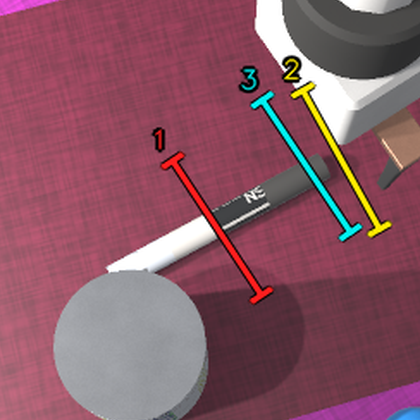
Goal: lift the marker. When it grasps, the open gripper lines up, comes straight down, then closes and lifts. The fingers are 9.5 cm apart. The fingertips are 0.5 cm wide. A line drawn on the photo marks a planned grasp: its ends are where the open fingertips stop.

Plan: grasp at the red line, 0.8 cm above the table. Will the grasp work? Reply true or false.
true
